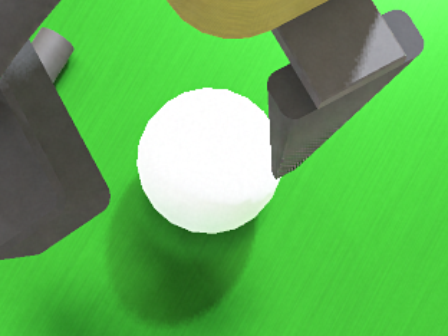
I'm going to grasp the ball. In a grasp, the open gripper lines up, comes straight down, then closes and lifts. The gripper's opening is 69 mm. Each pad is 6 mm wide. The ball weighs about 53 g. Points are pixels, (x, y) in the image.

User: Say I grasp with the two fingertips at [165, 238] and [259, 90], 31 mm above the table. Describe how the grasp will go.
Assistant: It's held firmly, and lifts cleanly.
